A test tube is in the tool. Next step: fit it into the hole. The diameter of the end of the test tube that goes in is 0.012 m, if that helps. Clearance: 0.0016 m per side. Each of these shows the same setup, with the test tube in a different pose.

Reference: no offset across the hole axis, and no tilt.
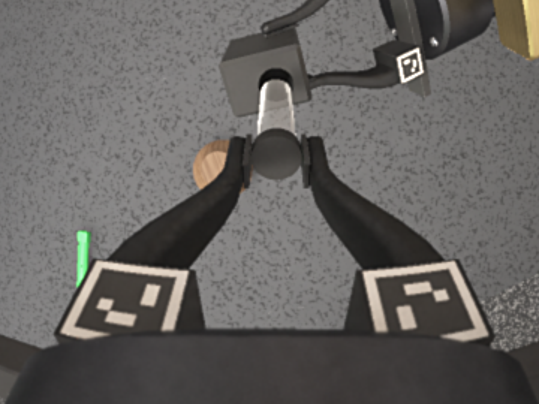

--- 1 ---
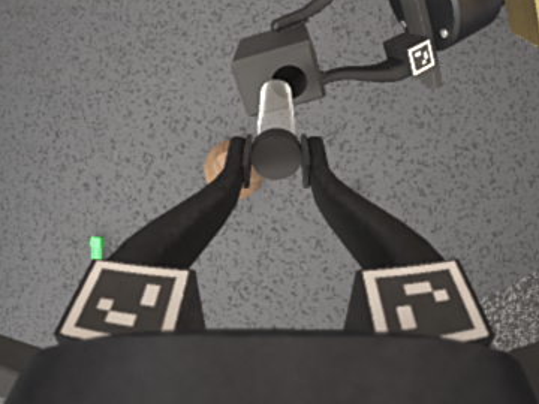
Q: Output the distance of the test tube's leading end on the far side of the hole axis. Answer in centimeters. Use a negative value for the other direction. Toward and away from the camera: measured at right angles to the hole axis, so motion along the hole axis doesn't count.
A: 0.1
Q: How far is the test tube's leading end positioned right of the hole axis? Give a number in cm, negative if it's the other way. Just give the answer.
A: -0.6
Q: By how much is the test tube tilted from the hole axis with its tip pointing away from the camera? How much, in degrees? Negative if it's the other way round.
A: 0
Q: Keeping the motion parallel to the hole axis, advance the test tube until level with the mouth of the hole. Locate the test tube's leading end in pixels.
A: (276, 86)
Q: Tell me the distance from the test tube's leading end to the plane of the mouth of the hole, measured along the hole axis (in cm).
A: 0.8
